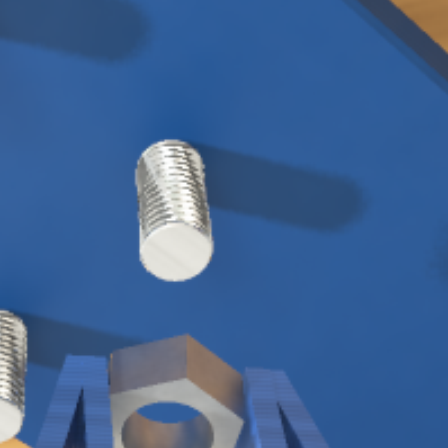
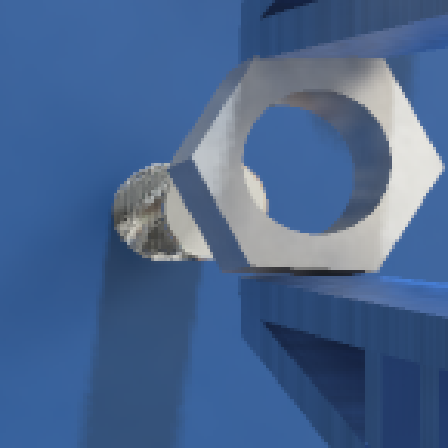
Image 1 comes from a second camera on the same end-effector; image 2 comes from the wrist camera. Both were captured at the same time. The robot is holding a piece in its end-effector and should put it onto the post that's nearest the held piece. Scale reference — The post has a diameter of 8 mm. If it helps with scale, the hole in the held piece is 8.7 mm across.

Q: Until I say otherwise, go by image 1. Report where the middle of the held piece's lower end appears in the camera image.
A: [169, 389]
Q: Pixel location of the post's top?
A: [176, 253]
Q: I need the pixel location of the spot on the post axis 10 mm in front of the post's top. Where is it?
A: [181, 310]
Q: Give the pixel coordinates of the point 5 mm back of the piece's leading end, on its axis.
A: [167, 423]
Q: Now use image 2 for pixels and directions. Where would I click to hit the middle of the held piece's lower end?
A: [283, 174]
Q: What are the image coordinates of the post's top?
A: [215, 207]
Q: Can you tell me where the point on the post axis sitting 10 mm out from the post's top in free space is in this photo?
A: [253, 203]
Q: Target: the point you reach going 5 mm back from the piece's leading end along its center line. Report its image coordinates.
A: [308, 165]
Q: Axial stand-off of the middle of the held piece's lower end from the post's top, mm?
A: 21.3 mm
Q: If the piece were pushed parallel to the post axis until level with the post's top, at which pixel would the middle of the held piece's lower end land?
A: [197, 186]
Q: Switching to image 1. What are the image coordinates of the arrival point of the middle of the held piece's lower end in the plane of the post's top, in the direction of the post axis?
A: [160, 261]
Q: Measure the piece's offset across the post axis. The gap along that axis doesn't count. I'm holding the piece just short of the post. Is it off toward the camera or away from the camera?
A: It's off away from the camera.
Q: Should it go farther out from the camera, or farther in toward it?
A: Farther in toward the camera, 0.8 mm.
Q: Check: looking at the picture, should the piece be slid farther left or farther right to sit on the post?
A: Farther right
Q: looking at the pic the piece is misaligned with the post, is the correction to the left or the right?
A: to the right
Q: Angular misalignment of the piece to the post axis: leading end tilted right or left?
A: right
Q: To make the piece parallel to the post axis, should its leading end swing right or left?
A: left
